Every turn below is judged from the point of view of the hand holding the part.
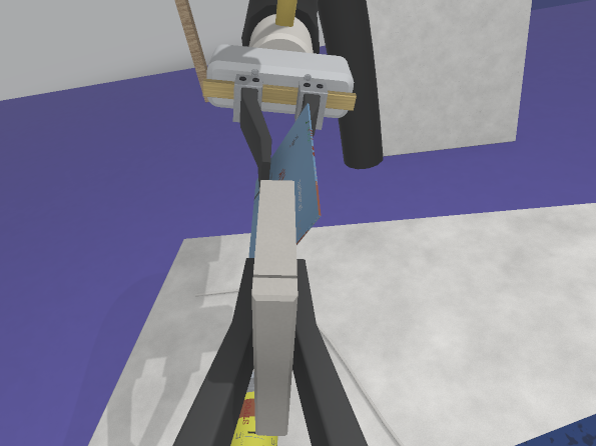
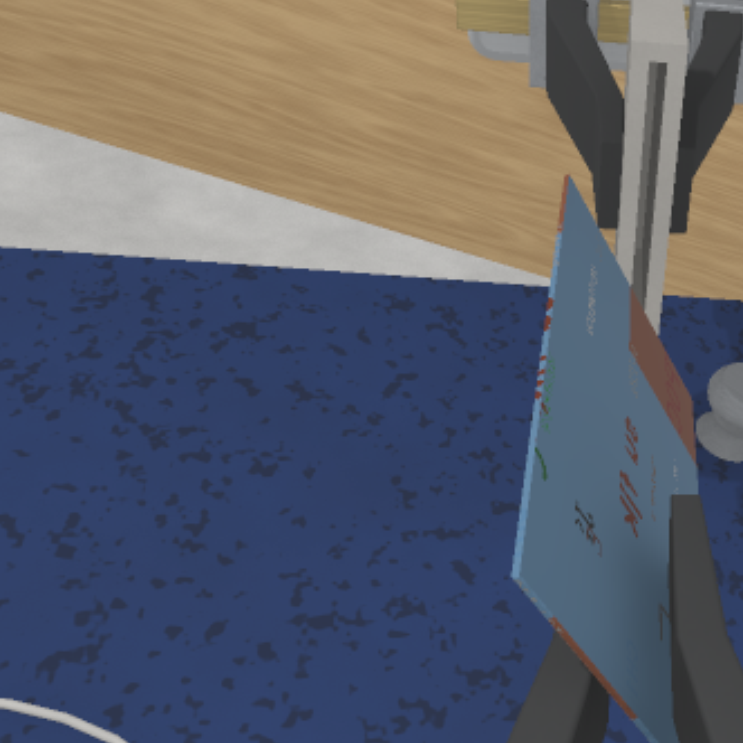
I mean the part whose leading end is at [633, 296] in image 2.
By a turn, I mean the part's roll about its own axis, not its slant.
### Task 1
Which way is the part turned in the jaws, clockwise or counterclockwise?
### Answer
counterclockwise
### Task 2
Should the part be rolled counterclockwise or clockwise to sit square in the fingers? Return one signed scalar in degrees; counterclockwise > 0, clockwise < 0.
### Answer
-24.3
